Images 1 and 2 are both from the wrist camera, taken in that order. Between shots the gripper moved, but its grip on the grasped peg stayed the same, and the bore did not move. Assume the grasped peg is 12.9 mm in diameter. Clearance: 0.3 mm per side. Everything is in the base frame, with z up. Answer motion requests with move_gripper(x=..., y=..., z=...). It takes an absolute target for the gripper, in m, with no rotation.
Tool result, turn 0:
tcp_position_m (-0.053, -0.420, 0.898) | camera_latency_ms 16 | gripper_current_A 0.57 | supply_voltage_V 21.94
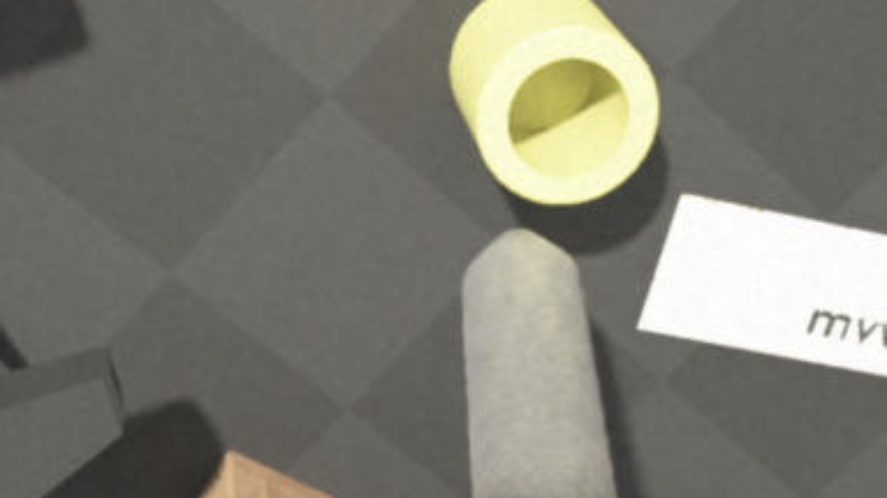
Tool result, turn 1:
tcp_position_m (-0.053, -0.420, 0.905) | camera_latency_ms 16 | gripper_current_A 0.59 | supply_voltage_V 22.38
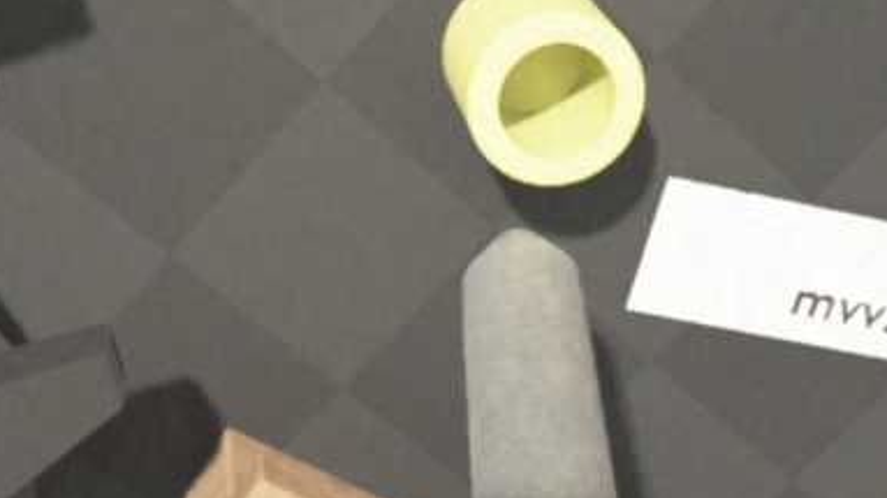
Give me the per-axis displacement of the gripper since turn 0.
(0.000, 0.000, 0.007)
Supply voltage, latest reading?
22.38 V
